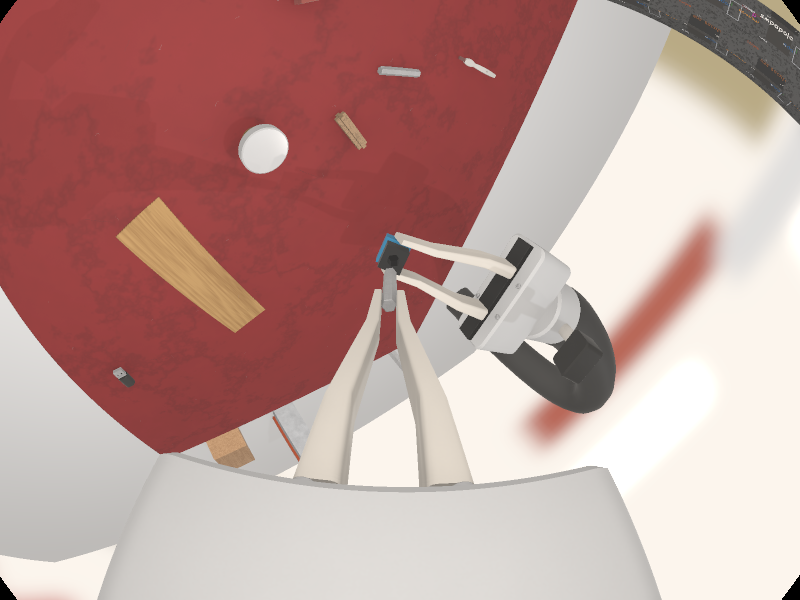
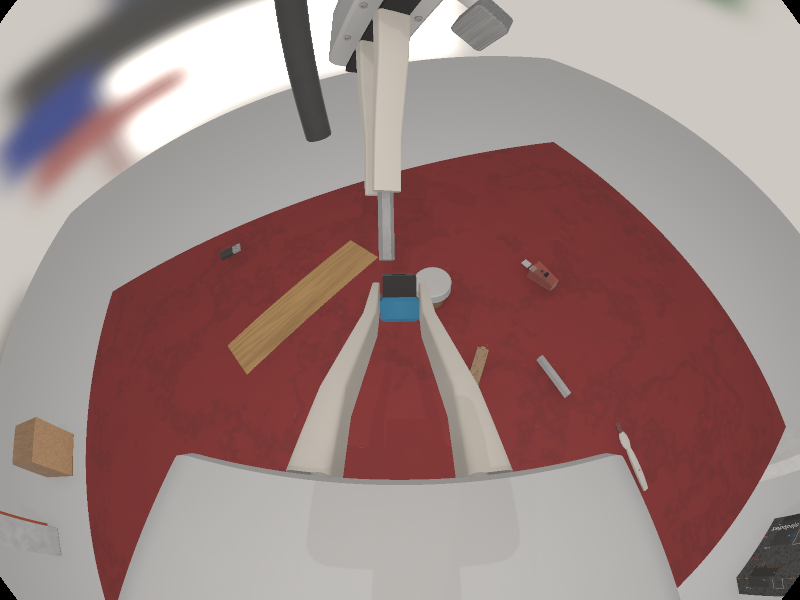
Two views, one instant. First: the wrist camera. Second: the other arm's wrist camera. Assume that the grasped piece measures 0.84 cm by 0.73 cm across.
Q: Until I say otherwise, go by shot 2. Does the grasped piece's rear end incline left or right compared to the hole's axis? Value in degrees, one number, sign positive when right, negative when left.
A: 0

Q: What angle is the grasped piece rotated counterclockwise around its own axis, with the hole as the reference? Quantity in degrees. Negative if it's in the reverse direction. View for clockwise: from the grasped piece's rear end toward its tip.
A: +3

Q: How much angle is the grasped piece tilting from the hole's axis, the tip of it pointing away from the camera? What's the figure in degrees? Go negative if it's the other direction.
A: 0

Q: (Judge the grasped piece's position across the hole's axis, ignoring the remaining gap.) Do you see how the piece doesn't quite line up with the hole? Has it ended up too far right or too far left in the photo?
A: It's ended up too far left.
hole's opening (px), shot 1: (393,260)
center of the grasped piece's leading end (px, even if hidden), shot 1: (390,273)
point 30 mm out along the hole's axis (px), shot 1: (393,279)
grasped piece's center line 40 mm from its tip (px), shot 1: (389,302)
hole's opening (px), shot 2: (398,274)
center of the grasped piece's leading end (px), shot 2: (386,260)
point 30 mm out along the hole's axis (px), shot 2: (397,218)
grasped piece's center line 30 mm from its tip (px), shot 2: (385,204)
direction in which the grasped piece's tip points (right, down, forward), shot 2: [0.02, 0.99, 0.15]
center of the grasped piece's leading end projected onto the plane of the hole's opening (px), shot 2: (387,274)
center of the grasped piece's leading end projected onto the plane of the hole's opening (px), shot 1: (390,268)

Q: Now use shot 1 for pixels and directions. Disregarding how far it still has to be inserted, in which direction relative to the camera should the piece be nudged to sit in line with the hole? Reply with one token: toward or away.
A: toward
